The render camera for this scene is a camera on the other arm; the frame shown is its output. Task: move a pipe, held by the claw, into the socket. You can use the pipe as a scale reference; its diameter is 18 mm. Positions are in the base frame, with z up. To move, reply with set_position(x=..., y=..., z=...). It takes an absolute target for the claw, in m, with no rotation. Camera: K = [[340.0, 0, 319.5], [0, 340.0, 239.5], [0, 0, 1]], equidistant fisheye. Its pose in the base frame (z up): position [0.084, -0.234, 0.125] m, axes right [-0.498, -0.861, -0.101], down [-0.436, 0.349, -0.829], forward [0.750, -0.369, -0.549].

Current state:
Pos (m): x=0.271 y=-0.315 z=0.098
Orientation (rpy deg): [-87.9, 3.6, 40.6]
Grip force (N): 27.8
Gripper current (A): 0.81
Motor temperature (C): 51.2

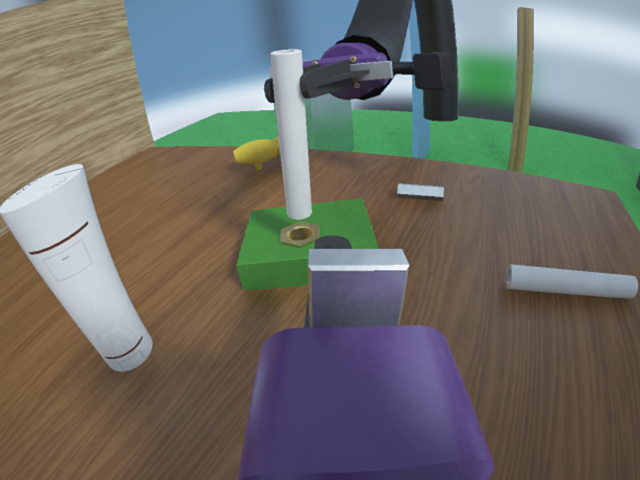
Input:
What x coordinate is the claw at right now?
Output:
0.271 m
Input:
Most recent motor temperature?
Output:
51.2 C
